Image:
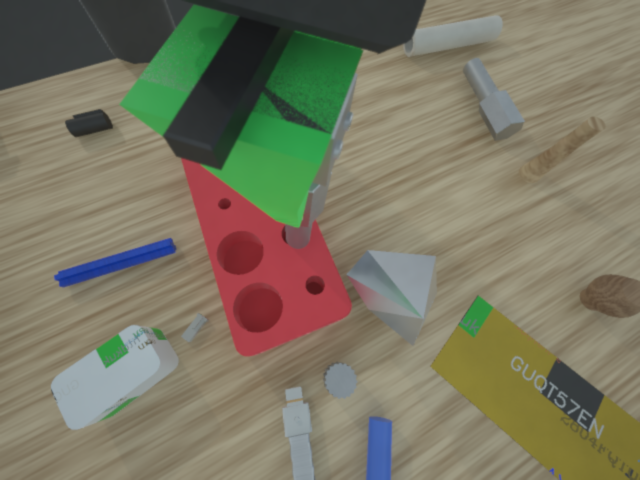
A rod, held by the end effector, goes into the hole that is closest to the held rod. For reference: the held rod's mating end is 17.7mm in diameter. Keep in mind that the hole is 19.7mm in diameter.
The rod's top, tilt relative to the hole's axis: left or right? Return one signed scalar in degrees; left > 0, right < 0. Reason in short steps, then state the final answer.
Leading end at (298, 237)
10 mm back along its center line: (298, 232)
If it were straight, that would be at (298, 232)
The difference has a component of 0.3 px right
At about 1.41 px/mm, that's 0.3 / 1.41 = 0.2 mm
Its top leans asin(0.2 / 10) = 1° that way, so its leading end points left
=> -1
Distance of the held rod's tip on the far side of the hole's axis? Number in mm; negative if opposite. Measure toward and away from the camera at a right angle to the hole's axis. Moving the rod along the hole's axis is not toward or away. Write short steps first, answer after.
Leading end at (298, 237), hole at (294, 233)
Gap along the axis ≈ 0.3 mm
Pushed straight in, it lands at (298, 237)
Its miss has a component of 4.3 px closer to the camera
Scale that way ≈ 1.25 px/mm
Offset = 4.3 / 1.25 = 3.4 mm
=> -3.4
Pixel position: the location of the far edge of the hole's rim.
(294, 221)
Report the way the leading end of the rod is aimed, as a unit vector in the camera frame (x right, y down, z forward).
[-0.07, 0.35, 0.93]
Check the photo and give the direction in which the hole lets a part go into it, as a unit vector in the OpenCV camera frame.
[-0.05, 0.35, 0.94]
